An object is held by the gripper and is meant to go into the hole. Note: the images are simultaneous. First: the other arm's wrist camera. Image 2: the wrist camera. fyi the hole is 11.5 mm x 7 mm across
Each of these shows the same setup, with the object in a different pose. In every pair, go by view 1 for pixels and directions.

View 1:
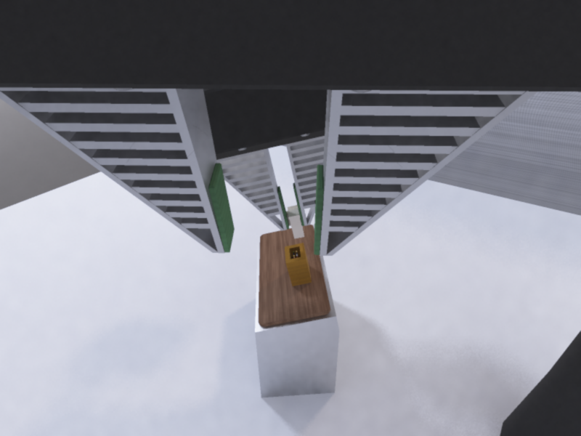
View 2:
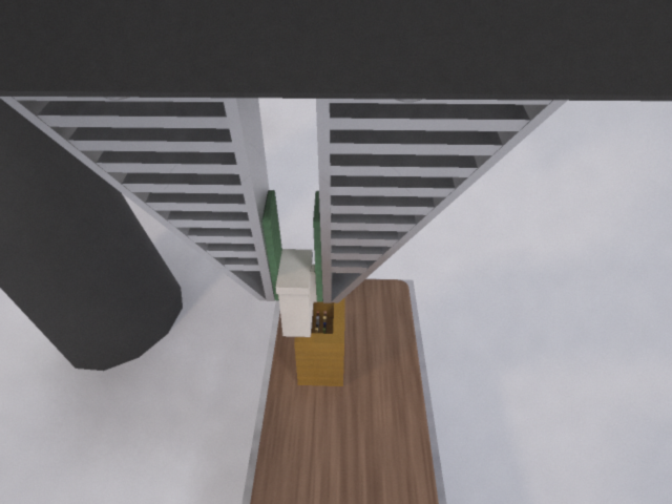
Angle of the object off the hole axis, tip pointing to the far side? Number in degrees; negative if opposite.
0.0
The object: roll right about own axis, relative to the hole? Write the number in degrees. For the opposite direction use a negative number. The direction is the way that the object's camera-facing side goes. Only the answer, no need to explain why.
0.0
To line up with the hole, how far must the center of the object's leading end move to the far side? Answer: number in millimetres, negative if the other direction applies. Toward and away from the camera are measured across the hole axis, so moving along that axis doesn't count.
-8.0
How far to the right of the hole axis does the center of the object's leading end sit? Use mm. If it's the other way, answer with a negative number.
5.5
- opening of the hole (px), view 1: (294, 252)
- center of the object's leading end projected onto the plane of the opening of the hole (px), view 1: (301, 243)

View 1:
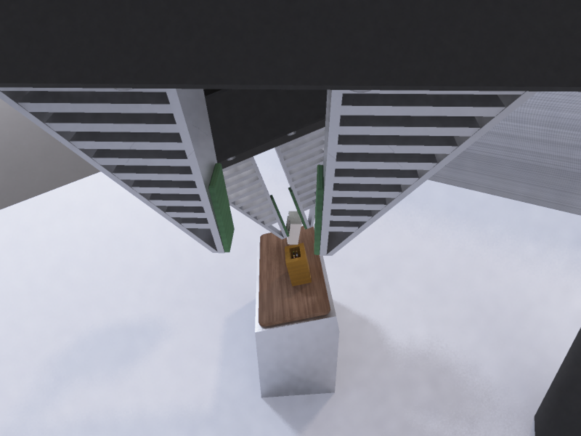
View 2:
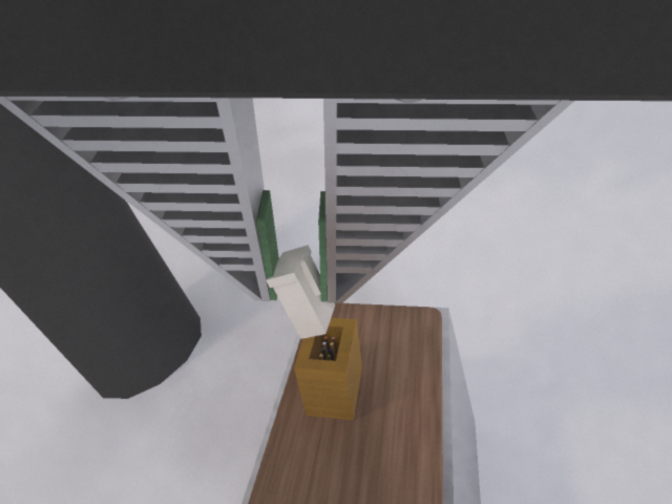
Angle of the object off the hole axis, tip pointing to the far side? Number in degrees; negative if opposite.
9.5
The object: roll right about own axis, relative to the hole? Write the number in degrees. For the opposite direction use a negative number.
1.1
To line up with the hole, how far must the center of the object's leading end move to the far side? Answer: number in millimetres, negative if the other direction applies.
-2.2
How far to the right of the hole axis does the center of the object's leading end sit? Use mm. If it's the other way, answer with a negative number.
0.4
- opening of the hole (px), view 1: (294, 252)
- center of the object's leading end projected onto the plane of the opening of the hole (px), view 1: (294, 250)

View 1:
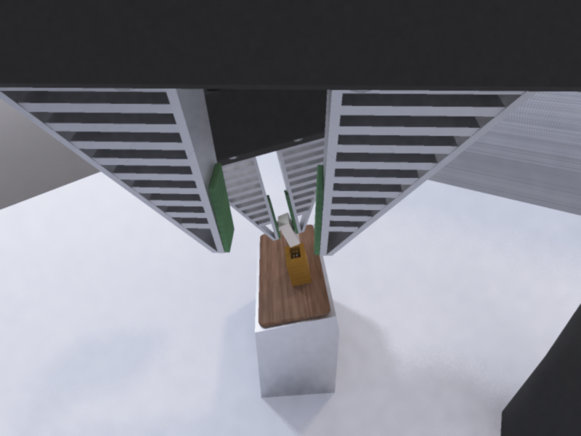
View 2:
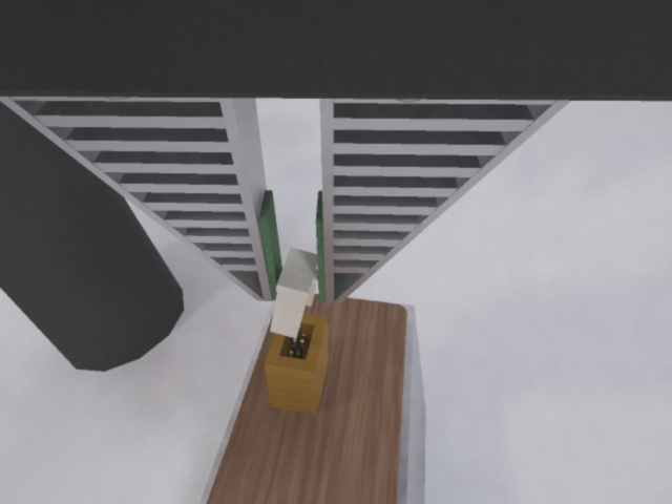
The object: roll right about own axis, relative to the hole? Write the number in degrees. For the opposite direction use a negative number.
0.0
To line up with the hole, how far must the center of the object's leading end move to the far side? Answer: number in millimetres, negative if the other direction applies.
-0.4
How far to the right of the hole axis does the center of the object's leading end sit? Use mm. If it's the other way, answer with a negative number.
1.8
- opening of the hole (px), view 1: (294, 252)
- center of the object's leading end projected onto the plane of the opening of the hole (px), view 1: (297, 251)

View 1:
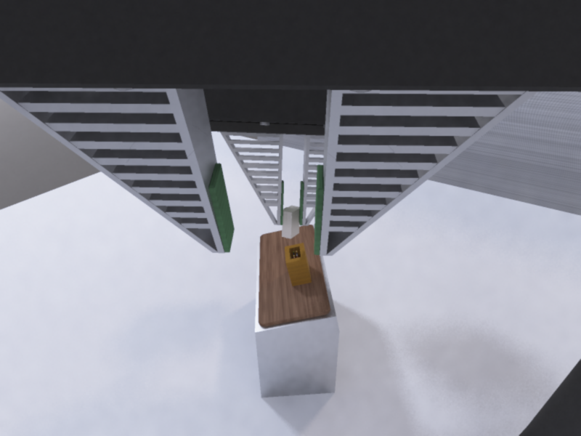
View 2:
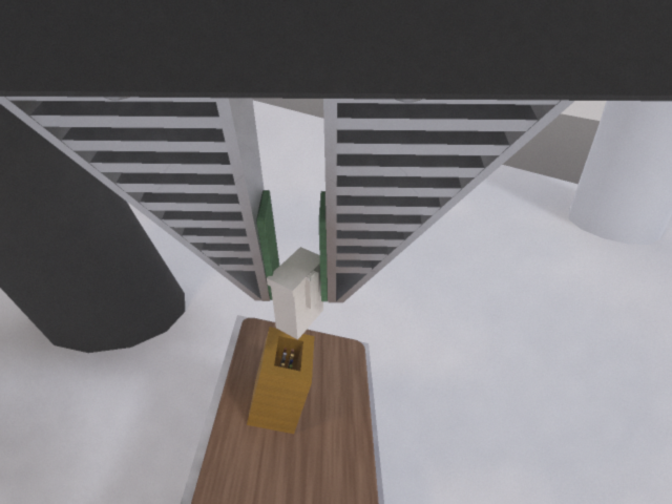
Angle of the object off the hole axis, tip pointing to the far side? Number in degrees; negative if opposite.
-10.4
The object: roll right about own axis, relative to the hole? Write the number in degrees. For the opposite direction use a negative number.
-31.2
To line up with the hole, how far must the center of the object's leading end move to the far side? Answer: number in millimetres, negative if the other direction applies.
-1.7
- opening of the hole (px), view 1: (294, 252)
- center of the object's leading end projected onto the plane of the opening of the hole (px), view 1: (294, 251)
